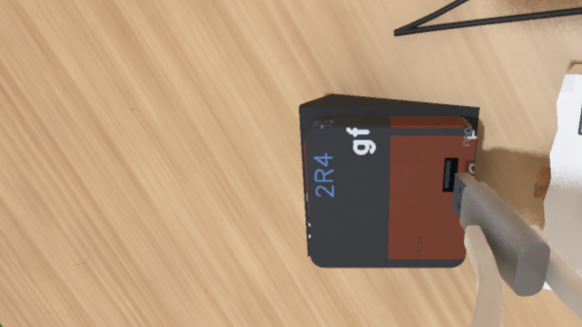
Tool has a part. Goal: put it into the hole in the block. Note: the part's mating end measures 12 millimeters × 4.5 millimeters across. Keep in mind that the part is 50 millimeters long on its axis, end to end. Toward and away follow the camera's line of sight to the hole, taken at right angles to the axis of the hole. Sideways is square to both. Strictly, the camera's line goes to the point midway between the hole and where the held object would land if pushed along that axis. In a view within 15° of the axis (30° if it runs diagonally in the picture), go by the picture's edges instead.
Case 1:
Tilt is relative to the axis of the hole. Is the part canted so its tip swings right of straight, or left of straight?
Left
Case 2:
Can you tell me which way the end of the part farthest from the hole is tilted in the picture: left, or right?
Right
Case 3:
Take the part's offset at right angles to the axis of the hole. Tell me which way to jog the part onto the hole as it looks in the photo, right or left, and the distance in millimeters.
Left, 0.8 millimeters
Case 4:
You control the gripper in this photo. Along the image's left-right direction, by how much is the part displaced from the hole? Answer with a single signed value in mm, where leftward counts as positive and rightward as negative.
-0.8 mm
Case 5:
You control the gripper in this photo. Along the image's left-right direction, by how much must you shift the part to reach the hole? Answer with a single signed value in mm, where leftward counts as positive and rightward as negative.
+0.8 mm
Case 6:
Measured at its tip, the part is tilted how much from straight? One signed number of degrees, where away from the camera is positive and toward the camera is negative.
-4°
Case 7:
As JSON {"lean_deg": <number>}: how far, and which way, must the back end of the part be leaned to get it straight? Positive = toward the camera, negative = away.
{"lean_deg": 4}
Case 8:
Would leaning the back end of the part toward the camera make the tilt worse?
No
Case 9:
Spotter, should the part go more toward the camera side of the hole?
Yes
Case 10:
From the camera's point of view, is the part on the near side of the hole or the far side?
The far side.
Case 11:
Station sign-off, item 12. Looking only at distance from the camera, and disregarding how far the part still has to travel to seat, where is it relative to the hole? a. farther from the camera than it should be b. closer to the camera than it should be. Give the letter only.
a
